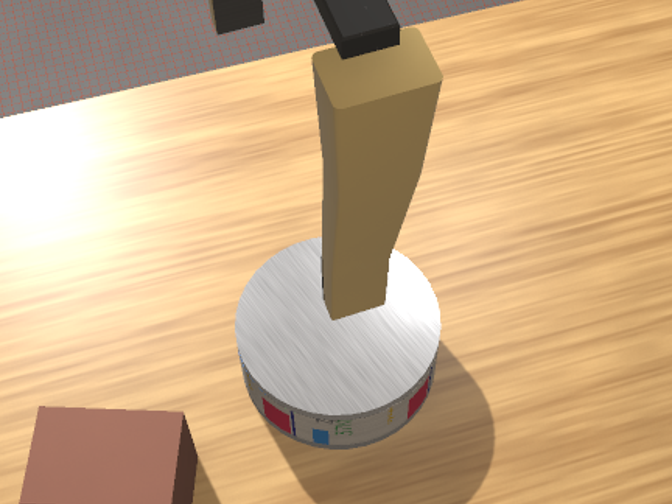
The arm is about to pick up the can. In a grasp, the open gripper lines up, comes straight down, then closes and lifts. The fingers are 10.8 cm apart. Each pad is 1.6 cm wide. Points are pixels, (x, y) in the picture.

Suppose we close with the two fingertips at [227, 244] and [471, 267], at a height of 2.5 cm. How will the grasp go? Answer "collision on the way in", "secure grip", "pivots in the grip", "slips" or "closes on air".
slips
